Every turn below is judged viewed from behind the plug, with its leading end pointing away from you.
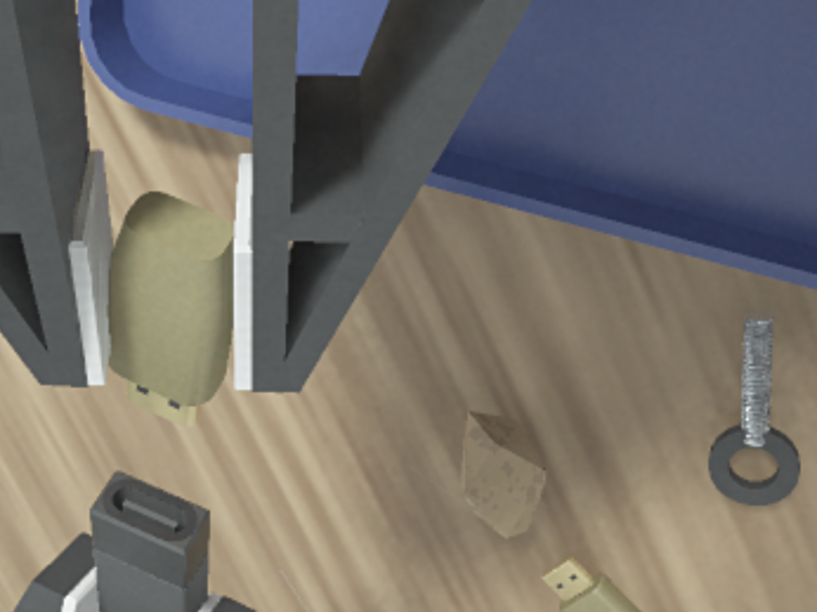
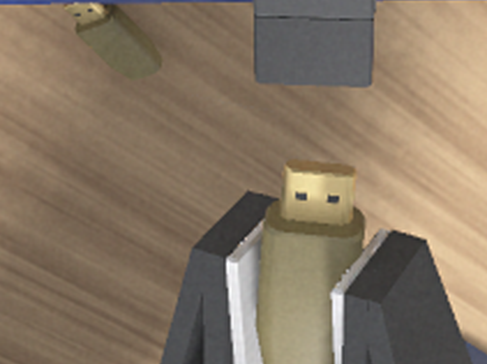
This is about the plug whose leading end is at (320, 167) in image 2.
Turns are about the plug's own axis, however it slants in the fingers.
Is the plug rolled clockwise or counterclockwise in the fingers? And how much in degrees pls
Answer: Clockwise, 23.2°

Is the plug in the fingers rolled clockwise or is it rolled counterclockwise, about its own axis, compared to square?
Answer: Clockwise
